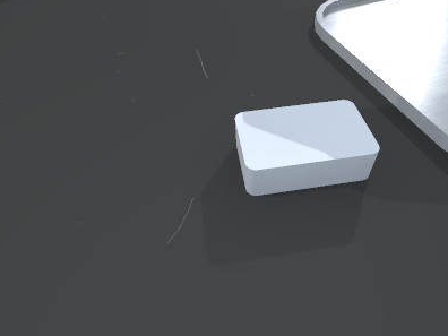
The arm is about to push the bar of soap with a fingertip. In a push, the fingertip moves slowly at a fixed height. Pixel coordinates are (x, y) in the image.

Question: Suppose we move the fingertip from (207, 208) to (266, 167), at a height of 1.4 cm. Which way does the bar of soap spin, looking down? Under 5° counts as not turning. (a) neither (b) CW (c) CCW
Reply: a

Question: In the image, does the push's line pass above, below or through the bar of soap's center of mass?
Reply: Through it

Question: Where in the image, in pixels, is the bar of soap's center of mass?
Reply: (301, 145)

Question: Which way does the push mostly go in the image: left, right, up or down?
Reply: right
